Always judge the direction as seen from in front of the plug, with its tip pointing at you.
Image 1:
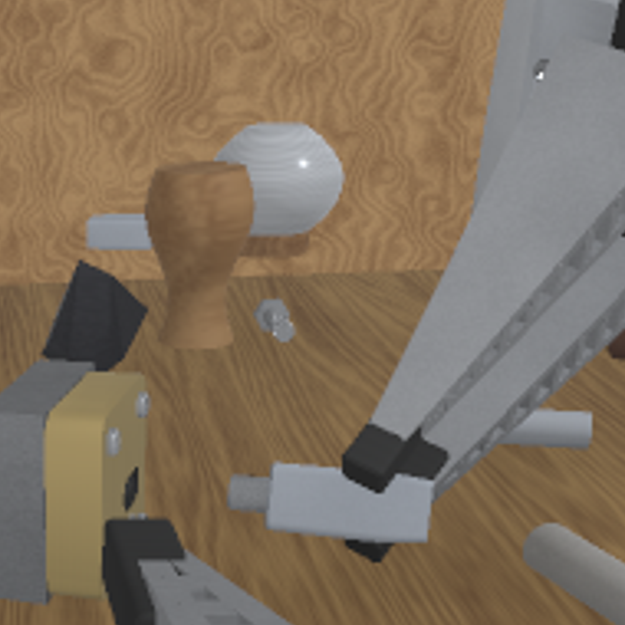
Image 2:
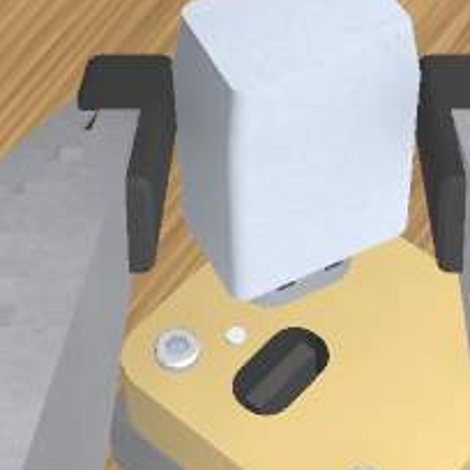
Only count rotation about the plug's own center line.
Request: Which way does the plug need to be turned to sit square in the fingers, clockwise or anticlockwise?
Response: Anticlockwise
